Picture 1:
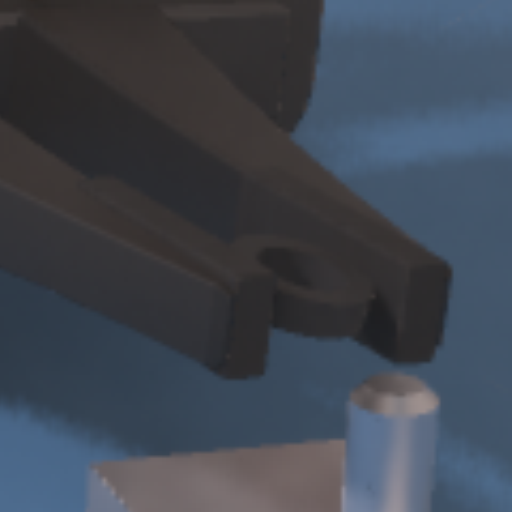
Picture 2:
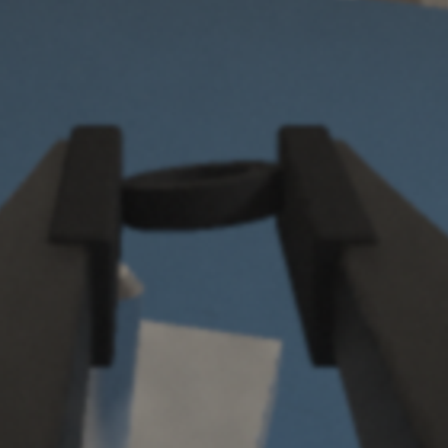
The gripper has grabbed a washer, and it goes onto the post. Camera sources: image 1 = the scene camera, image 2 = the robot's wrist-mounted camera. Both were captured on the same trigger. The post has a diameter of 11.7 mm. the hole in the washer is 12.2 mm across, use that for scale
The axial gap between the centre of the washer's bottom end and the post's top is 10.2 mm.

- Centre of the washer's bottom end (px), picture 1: (289, 304)
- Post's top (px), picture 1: (395, 384)
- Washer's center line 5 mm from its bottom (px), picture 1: (301, 269)
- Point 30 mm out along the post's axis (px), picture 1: (412, 164)
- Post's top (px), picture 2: (98, 268)
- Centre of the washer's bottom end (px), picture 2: (204, 216)
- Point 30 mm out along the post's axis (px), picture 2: (116, 33)
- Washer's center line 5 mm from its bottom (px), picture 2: (200, 174)
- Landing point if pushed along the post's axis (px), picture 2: (197, 298)
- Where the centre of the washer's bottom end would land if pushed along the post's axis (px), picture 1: (284, 378)
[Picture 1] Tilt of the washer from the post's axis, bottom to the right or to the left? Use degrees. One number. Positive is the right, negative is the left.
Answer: -14
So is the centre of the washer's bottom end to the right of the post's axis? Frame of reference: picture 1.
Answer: No
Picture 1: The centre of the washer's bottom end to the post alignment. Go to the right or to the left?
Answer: Right
